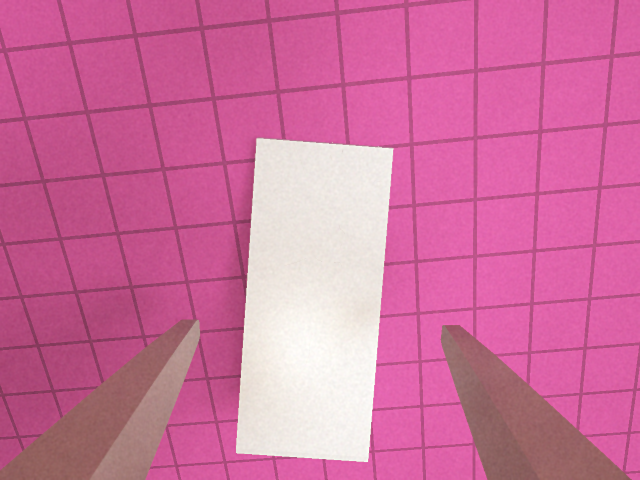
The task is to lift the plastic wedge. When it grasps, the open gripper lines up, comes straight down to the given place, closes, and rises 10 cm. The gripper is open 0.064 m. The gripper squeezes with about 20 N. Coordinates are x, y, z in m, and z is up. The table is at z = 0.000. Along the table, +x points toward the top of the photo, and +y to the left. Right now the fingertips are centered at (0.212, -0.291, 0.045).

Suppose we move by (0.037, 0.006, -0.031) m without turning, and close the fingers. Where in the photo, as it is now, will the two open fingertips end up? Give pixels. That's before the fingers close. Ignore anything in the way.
(194, 168) and (407, 172)

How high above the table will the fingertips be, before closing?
0.014 m

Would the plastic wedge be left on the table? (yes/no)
yes

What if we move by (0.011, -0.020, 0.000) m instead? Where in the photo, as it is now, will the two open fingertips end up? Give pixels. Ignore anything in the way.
(273, 290) and (523, 295)

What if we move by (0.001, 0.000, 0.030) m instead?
(162, 396) and (475, 403)
